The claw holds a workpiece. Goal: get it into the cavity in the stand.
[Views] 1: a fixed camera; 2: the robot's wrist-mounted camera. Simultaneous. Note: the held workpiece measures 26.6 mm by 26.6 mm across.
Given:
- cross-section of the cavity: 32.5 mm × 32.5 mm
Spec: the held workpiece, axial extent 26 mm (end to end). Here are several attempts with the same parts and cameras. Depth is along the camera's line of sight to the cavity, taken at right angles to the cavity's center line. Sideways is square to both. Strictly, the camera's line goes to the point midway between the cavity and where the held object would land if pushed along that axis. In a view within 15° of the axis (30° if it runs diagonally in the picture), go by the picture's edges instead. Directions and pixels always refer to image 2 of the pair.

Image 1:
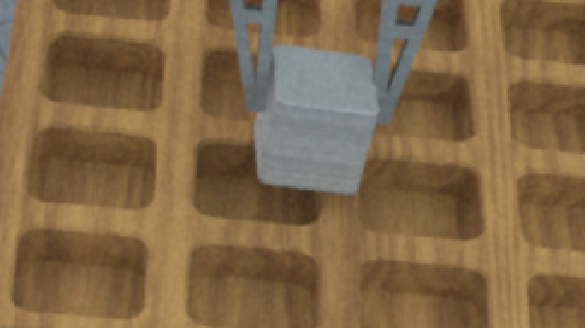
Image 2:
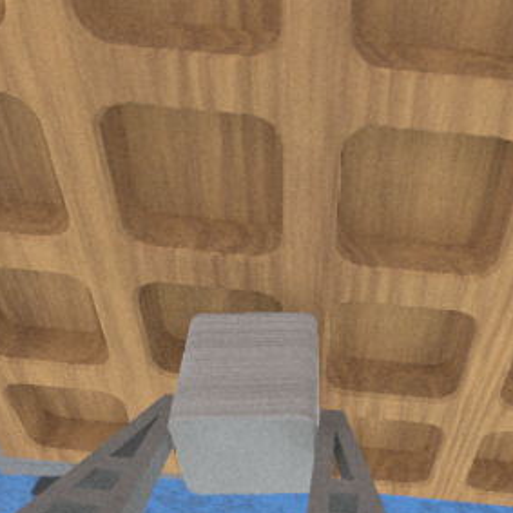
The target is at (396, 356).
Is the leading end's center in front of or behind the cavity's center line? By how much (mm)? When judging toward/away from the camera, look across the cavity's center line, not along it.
3 mm in front
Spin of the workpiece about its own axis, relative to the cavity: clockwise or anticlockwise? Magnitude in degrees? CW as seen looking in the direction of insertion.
4 deg anticlockwise
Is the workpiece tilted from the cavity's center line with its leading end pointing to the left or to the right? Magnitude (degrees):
5 deg left
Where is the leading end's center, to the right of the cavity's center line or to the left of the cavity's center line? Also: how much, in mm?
31 mm left
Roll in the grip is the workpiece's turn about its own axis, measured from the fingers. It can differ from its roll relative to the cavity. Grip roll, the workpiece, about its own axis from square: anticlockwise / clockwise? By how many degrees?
4 deg anticlockwise
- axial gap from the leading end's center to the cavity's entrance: 6 mm

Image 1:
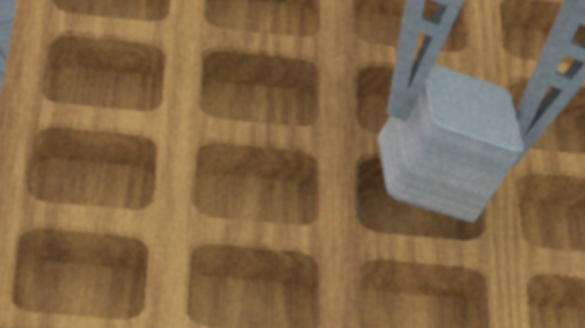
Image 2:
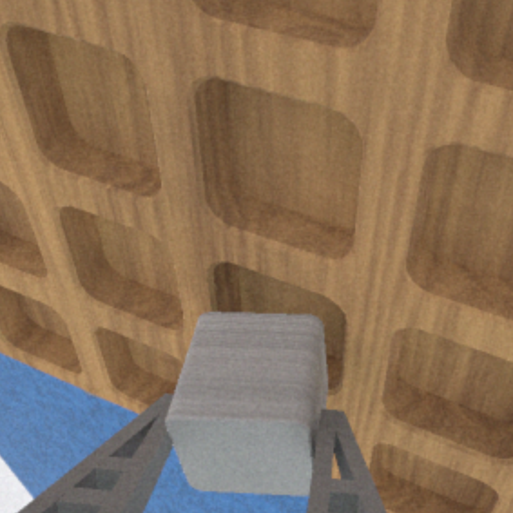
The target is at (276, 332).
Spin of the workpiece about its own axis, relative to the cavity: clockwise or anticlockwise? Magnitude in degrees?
6 deg anticlockwise
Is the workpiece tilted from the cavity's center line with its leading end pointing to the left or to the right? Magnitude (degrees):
18 deg left
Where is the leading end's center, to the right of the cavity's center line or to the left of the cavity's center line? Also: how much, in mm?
1 mm right
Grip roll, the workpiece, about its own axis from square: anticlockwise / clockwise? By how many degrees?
6 deg anticlockwise
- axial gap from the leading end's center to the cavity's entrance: 6 mm

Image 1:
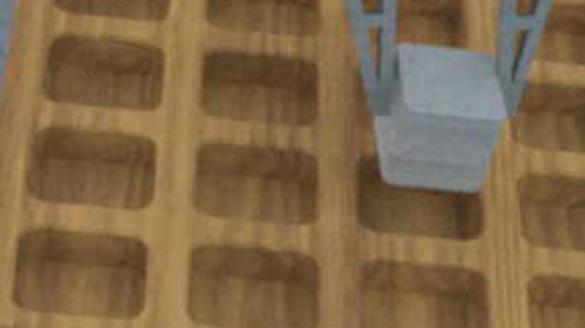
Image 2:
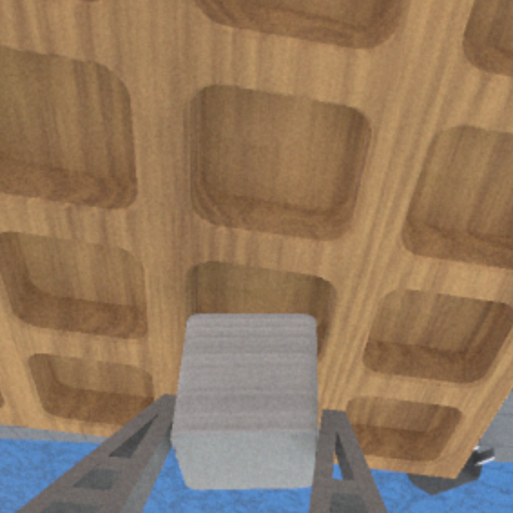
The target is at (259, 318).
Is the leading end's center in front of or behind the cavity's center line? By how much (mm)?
3 mm in front
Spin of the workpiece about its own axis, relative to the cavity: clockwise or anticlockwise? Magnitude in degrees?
6 deg anticlockwise
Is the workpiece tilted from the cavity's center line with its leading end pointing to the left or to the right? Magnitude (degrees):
6 deg left
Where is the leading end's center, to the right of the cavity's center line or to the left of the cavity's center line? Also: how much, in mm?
0 mm
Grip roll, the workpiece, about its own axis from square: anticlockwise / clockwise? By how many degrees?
0 deg
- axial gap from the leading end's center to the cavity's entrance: 11 mm
